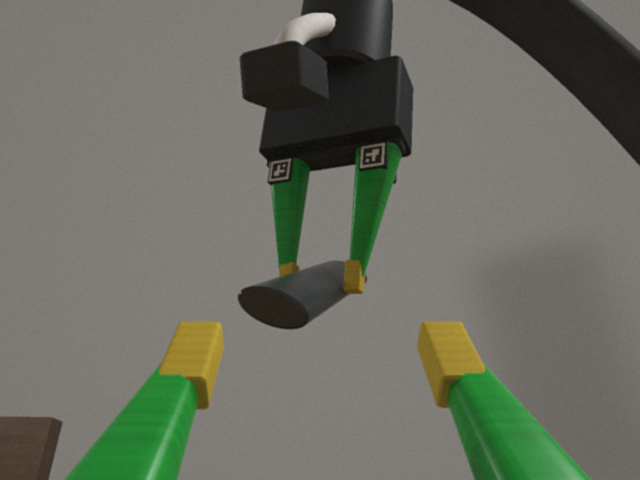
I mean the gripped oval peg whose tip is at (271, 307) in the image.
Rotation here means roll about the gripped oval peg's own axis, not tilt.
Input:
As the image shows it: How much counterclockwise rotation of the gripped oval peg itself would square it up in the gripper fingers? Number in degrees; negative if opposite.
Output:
+20
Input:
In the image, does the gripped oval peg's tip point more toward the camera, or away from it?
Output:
Toward
